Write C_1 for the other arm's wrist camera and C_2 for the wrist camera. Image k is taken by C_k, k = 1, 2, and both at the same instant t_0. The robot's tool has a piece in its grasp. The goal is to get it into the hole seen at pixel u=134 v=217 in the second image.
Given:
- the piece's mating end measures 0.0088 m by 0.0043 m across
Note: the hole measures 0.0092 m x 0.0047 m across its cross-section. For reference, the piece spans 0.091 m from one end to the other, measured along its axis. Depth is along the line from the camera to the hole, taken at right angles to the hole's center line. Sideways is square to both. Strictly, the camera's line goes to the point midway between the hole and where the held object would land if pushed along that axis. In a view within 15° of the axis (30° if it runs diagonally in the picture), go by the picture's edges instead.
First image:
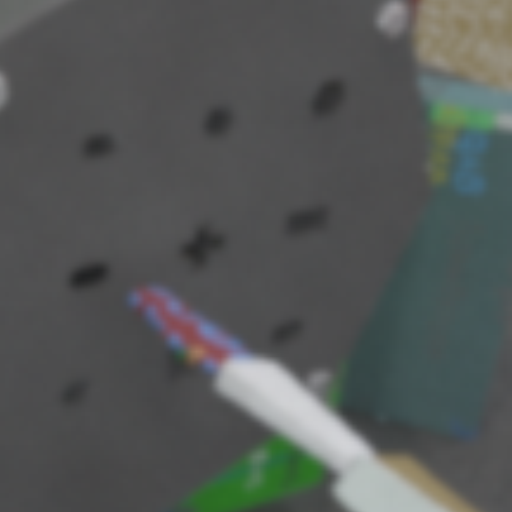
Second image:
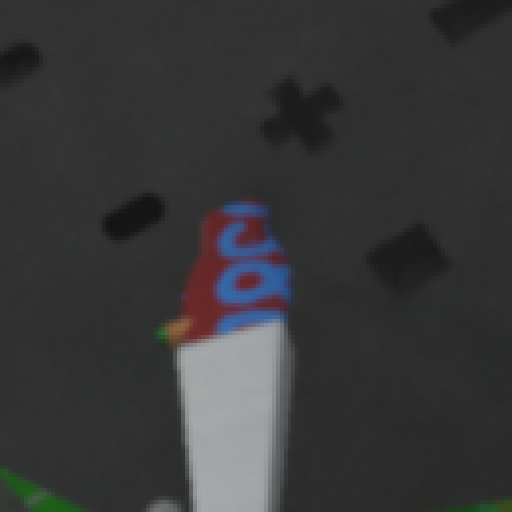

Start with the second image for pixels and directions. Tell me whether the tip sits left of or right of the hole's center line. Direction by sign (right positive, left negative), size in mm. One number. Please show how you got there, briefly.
Tip at (236, 218), hole at (134, 217)
Gap along the axis ≈ 3.1 mm
Pushed straight in, it lands at (236, 207)
Its miss has a component of 101.4 px right
Scale that way ≈ 7.62 px/mm
Offset = 101.4 / 7.62 = 13.3 mm
Answer: 13.3
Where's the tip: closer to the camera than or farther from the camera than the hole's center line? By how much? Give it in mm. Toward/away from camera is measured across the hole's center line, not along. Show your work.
The second image: tip at (236, 218), hole at (134, 217)
The first image: tip at (147, 298), hole at (88, 275)
Let g be the gap along the axis, d the offset away from the second image's camera, and s the offset to the right in the second image
s ≈ 13.3 mm
In the second image it looks -1.4 mm out along the axis: 0.5 g + 0.87 d - 0.06 s = -1.4
In the first image it looks 11.5 mm out along the axis: 0.7 g + 0.06 d + 0.71 s = 11.5
Solving: g = 3.2 mm, d = -2.5 mm
Answer: 2.5 mm closer
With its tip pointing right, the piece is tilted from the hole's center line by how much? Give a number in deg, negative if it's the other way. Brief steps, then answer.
Tip at (236, 218)
50 mm back along its center line: (236, 473)
If it were straight, that would be at (236, 473)
The difference has a component of 0.0 px left
At about 10.14 px/mm, that's 0.0 / 10.14 = 0.0 mm
Its tail end leans asin(0.0 / 50) = 0° that way
Answer: 0
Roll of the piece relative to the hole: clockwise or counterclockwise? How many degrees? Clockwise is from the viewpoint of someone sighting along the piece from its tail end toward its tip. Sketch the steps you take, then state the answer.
Across its tip, its midline runs from (206, 227) to (266, 210)
Matched to the hole, that would run from (210, 234) to (263, 203)
So it's rolled about 16° clockwise
Answer: 16° clockwise
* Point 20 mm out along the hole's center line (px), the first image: (150, 325)
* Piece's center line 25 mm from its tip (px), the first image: (228, 362)
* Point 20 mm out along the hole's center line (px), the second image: (123, 301)
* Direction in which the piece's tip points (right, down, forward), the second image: [0.00, -0.37, 0.93]
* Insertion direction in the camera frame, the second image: [0.00, -0.37, 0.93]
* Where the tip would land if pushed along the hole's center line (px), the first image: (138, 291)
